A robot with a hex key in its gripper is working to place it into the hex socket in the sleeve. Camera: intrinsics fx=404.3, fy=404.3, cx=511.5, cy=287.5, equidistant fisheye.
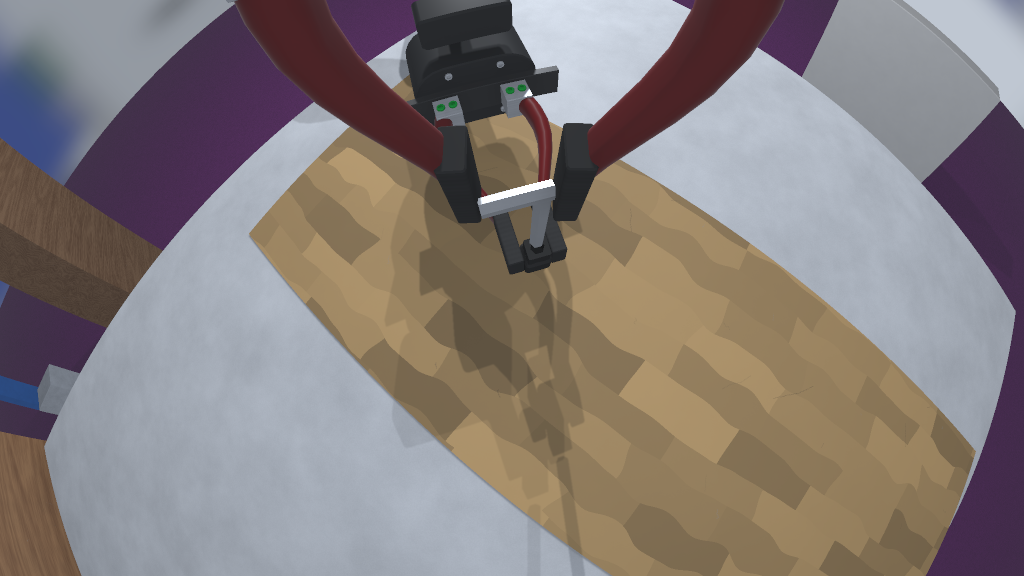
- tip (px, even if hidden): x=536, y=241
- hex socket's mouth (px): x=537, y=247
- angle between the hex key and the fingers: 0°
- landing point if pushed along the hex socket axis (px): x=535, y=244
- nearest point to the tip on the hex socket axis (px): x=538, y=243
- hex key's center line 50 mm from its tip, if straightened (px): x=544, y=201

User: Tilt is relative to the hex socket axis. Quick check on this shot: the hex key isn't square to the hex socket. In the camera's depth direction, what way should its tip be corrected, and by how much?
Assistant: Toward the camera, 2°

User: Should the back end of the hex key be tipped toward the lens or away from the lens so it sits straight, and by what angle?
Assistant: Away from the lens, 2°

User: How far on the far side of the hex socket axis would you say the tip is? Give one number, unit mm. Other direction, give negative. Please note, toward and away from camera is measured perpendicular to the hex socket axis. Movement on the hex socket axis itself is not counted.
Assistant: 1
